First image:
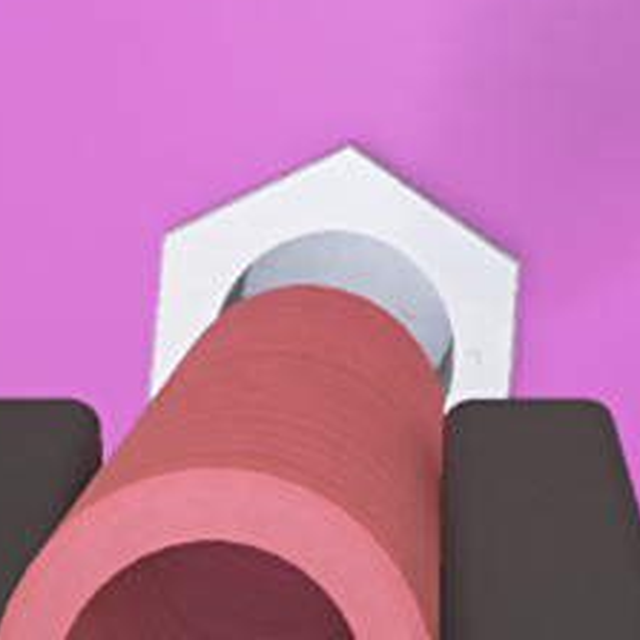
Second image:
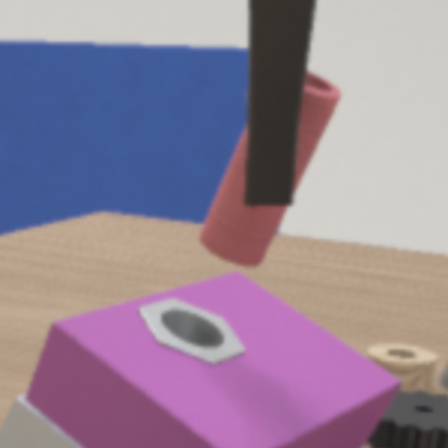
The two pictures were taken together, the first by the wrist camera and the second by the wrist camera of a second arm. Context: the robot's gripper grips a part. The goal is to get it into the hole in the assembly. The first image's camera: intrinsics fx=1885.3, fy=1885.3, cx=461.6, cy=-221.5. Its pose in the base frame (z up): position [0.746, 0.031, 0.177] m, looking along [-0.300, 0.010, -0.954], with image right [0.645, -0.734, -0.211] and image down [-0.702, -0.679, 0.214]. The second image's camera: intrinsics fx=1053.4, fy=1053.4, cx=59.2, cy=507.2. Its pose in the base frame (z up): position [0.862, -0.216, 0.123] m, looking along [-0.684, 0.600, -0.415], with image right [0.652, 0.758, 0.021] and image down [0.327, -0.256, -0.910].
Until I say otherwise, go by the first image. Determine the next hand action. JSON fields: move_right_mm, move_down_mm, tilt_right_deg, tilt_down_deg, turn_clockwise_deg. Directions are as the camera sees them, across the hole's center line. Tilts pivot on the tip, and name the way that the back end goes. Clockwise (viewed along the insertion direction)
{"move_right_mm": 0.1, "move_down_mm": 0.5, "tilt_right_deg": 0, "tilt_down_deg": 0, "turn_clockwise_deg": 0}
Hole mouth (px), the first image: (332, 355)
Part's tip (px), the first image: (305, 428)
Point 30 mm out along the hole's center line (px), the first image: (300, 450)
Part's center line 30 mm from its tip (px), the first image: (255, 571)
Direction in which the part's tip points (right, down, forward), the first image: [0.00, 0.10, 0.99]
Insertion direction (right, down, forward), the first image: [0.00, 0.10, 0.99]
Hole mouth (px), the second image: (192, 328)
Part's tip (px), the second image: (230, 249)
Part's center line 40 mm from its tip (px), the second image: (294, 108)
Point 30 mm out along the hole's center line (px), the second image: (234, 235)
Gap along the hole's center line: 26 mm
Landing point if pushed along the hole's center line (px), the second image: (194, 328)
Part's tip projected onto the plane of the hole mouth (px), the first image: (332, 349)
